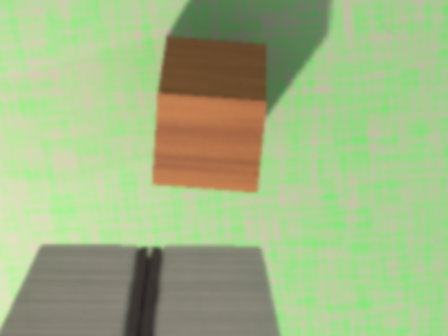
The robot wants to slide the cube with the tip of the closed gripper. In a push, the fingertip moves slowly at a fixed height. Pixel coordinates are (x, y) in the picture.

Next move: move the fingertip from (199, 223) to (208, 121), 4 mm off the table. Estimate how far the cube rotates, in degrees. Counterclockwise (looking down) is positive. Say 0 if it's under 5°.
0
